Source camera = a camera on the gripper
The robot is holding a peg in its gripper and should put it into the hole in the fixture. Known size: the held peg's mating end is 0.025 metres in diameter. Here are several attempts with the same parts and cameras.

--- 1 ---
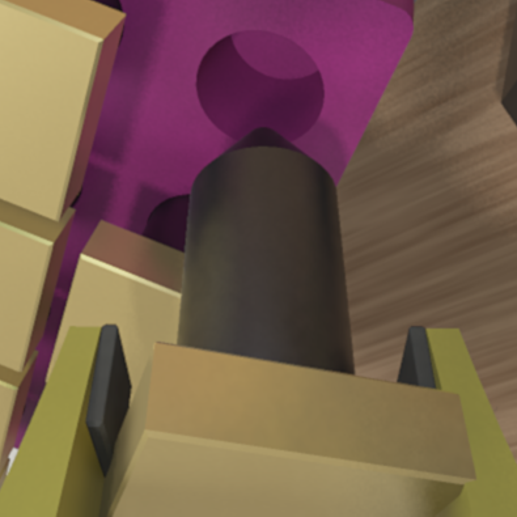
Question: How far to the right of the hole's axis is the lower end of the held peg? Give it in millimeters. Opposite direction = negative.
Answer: +4.0
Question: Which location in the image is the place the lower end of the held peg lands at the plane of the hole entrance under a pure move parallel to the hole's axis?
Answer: (274, 108)
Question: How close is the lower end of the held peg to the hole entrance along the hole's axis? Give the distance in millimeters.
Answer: 11.8 mm

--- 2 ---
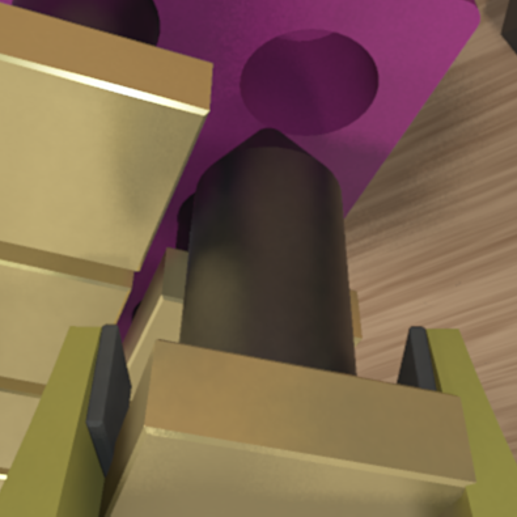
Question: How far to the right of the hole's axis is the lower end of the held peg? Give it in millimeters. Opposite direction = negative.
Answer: -7.8
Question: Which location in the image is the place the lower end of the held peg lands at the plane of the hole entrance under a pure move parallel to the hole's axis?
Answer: (268, 114)
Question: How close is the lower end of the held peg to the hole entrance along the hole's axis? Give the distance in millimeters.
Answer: 6.9 mm

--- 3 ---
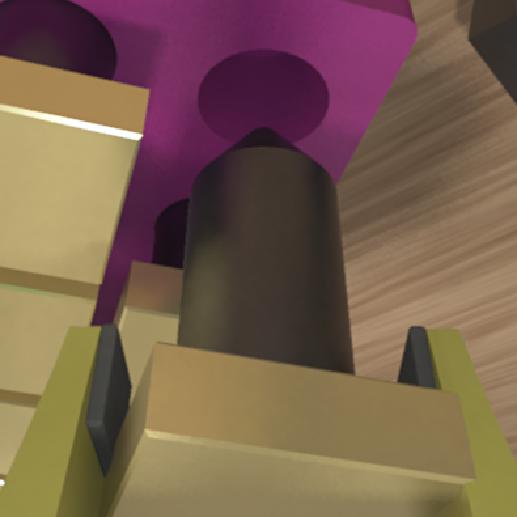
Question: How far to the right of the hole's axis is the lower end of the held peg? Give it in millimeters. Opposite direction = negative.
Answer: 0.0
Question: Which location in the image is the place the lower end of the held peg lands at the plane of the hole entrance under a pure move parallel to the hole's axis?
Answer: (263, 101)
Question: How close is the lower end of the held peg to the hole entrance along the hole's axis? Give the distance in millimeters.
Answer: 10.3 mm

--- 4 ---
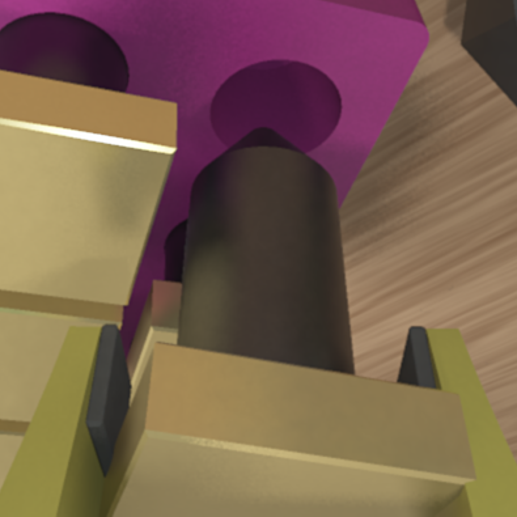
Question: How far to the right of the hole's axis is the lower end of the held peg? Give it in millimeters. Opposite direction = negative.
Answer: -2.9
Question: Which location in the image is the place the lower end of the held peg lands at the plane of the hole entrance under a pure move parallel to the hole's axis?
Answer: (260, 109)
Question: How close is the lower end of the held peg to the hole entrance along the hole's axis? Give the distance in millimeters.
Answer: 8.3 mm

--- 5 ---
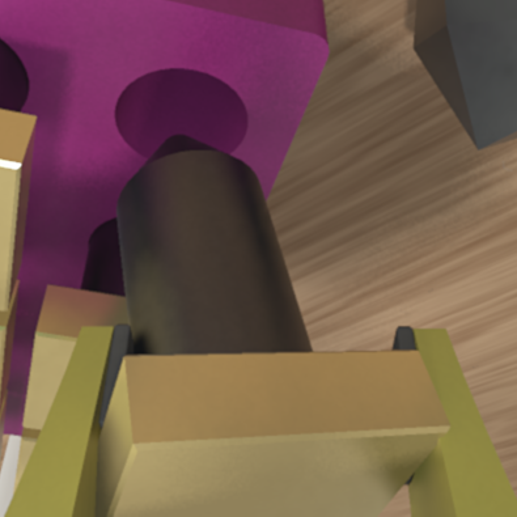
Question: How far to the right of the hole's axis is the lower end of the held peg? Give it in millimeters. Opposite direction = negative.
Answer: -0.1
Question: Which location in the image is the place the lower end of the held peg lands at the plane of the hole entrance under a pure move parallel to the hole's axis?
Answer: (180, 120)
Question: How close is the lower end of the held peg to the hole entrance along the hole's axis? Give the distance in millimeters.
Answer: 7.0 mm

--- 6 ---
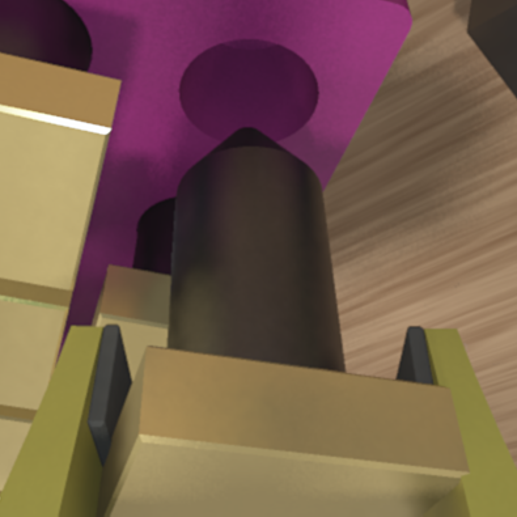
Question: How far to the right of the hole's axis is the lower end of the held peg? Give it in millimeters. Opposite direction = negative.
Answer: -0.1
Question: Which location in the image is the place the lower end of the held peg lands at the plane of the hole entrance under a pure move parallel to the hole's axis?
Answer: (247, 121)
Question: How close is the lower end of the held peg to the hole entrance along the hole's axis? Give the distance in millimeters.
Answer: 4.5 mm

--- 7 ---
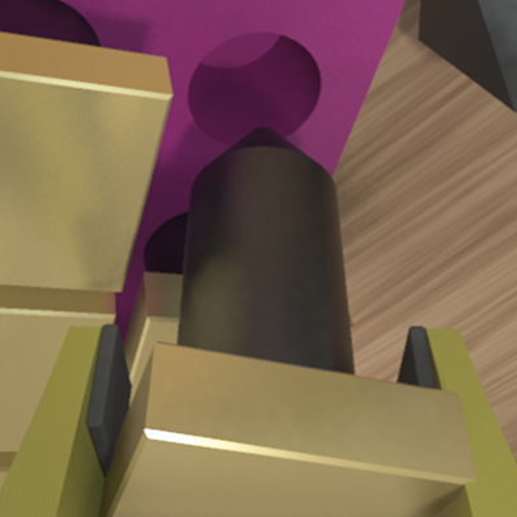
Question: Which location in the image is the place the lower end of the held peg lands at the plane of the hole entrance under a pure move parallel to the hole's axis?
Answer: (255, 115)
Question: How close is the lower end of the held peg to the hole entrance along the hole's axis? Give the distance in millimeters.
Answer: 7.5 mm

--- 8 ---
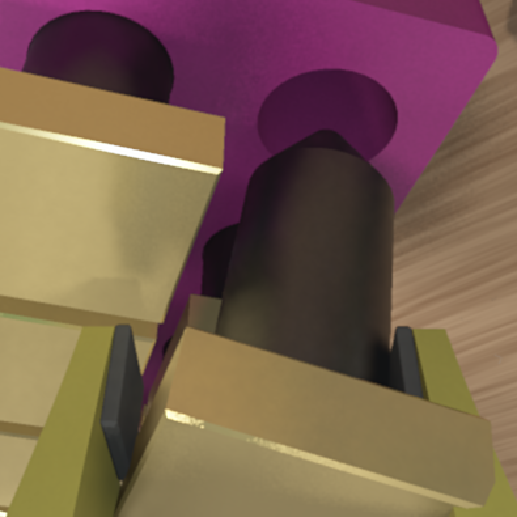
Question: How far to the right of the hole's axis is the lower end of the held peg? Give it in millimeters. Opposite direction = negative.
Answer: -0.3
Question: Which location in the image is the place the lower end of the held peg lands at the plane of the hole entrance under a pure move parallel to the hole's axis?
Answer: (326, 134)
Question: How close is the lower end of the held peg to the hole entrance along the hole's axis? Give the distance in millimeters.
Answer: 1.6 mm
